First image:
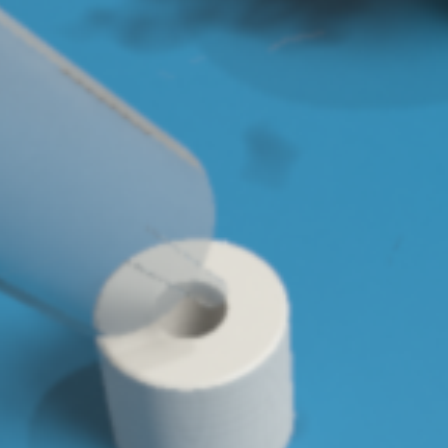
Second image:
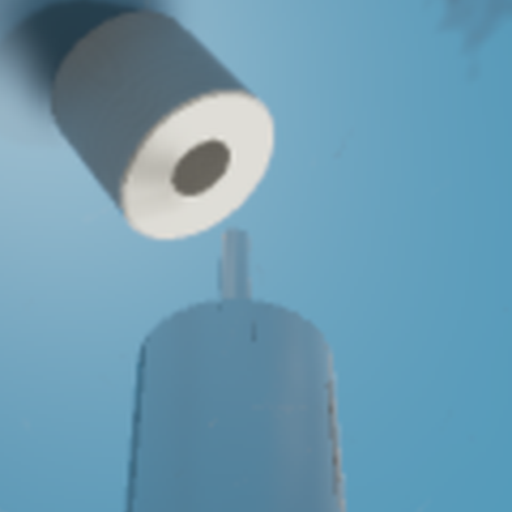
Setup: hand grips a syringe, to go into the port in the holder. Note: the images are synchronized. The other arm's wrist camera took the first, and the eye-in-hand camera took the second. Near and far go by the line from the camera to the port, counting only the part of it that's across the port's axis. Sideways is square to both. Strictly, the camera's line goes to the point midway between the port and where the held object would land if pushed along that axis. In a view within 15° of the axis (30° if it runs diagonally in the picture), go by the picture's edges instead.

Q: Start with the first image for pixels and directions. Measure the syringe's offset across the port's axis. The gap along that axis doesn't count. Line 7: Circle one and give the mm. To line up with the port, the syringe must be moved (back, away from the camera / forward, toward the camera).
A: Back, away from the camera, 4 mm
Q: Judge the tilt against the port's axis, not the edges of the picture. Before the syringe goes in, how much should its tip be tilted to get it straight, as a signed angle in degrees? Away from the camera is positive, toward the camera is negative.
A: -18°
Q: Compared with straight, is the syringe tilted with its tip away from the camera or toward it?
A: It's tilted with its tip away from the camera.
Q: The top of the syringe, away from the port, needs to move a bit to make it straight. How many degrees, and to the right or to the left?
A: 27° to the right
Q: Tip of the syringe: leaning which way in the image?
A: Right
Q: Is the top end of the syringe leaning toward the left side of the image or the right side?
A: Left side
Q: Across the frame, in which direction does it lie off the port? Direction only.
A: right
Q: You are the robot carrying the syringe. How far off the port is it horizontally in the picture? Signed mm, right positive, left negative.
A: +3 mm
